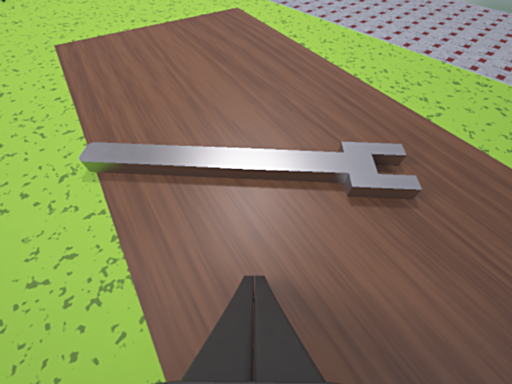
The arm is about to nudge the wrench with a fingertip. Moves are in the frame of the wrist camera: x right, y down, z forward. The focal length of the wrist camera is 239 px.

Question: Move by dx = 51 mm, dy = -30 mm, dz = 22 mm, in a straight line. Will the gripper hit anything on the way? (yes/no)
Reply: no

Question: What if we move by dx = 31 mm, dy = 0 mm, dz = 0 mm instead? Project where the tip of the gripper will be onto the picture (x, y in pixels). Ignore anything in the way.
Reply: (317, 278)
